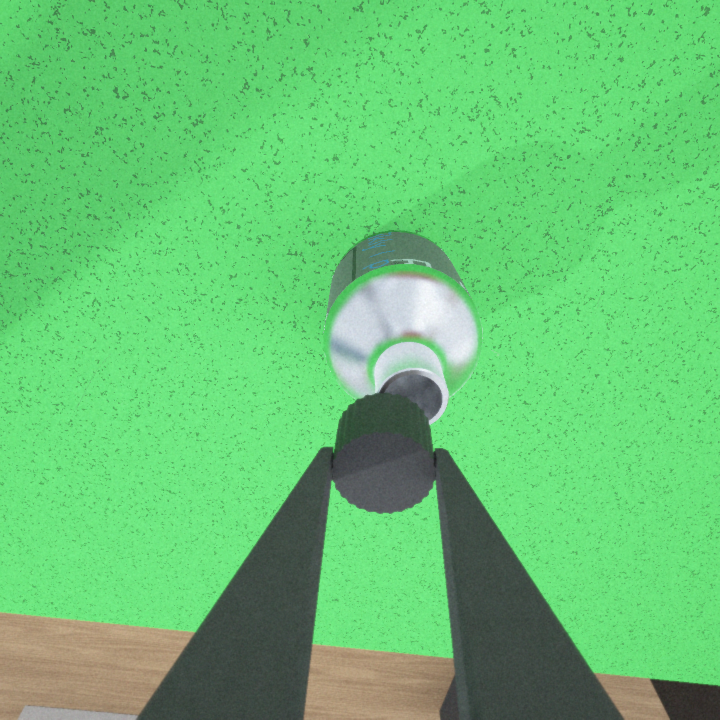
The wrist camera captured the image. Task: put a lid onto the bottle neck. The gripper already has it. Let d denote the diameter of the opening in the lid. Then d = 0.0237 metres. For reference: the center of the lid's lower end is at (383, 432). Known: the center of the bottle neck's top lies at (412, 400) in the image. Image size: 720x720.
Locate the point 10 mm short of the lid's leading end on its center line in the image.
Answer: (383, 453)
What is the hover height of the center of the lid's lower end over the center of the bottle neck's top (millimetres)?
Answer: 8.7
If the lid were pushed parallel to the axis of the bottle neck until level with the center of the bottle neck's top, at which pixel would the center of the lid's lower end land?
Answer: (382, 415)
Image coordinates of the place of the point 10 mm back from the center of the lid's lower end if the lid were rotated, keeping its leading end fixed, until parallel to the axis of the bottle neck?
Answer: (385, 453)
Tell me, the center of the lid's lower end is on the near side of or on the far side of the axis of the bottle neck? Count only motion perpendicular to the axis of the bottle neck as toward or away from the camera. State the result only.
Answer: Far side
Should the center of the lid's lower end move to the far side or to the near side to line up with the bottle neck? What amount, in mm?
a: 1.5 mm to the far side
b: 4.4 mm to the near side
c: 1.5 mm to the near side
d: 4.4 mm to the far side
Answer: b
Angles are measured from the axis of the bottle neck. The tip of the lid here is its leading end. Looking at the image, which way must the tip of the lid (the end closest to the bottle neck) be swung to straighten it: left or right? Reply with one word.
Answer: left
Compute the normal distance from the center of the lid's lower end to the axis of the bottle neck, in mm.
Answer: 10.8
